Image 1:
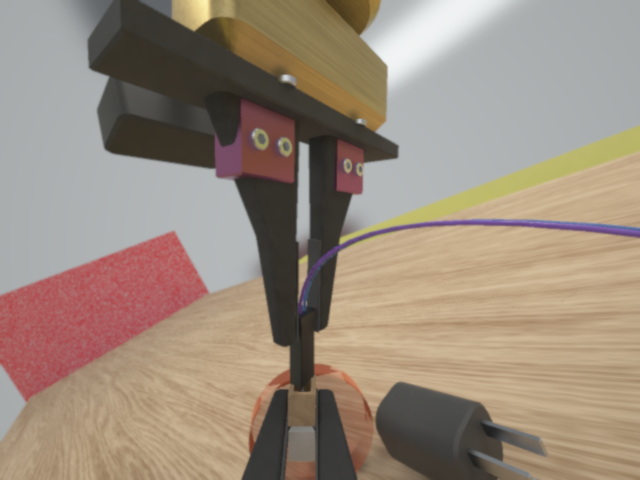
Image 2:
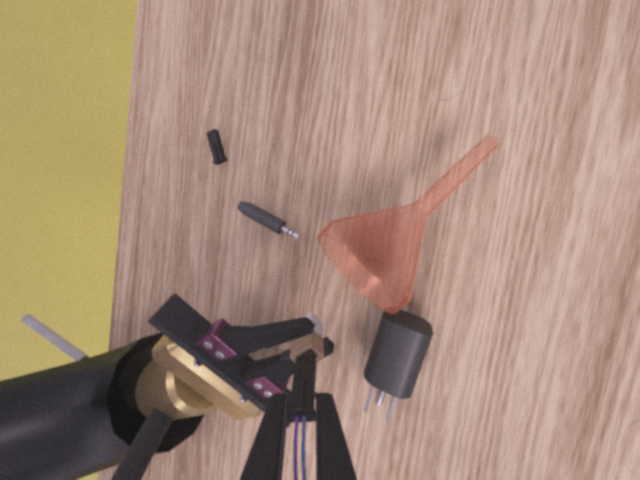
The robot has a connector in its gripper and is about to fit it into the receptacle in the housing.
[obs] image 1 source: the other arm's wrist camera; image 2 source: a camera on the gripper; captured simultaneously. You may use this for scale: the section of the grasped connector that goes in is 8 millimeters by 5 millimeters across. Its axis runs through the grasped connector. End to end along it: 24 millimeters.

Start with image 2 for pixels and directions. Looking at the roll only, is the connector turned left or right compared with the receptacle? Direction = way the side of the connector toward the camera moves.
right
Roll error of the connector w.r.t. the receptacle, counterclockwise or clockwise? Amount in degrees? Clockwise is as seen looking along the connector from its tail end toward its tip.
clockwise, 29°
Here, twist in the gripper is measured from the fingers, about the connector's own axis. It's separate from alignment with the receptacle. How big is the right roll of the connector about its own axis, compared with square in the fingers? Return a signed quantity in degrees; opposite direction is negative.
-9
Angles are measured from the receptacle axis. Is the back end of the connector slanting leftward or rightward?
It slants leftward.
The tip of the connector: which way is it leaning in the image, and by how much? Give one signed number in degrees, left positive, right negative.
-3°
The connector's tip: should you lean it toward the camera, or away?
away
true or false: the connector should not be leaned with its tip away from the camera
false
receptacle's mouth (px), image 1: (302, 383)
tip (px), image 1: (302, 379)
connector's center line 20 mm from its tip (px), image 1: (302, 323)
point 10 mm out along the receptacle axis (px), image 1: (302, 354)
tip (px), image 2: (306, 359)
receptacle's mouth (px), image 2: (306, 357)
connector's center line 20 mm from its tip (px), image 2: (301, 405)
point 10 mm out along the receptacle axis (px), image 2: (306, 377)
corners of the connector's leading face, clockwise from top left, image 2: (295, 356), (315, 354), (317, 363), (298, 364)
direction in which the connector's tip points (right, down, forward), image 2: [0.05, -0.42, 0.90]
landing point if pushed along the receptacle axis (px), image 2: (306, 357)
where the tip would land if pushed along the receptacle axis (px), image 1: (302, 383)
